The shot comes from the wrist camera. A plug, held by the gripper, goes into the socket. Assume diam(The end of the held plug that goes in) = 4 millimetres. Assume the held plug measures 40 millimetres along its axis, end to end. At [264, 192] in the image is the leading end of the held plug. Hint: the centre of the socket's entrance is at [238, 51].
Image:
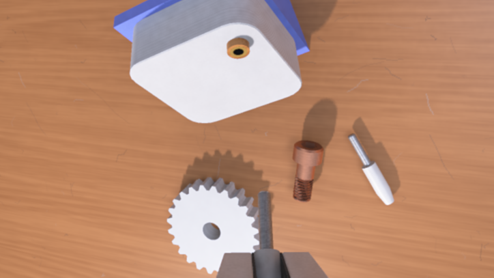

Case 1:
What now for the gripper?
Swing the plug's tail end 3° right and 3° away from the camera, pivoting on its tip. Move the plug 4.3 mm left and 10.5 mm away from the camera. Then guide it straight in.
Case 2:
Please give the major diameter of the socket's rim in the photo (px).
11
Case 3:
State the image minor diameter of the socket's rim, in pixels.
7
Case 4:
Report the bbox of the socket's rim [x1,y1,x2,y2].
[233, 48, 243, 55]
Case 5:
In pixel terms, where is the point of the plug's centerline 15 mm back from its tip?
[266, 241]
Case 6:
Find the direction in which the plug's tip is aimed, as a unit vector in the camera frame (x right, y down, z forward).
[0.00, -0.82, 0.57]
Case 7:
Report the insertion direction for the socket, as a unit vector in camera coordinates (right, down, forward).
[-0.06, -0.84, 0.54]
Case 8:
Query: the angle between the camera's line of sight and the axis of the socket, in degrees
52
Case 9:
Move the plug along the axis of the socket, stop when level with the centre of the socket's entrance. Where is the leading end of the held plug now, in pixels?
[247, 34]
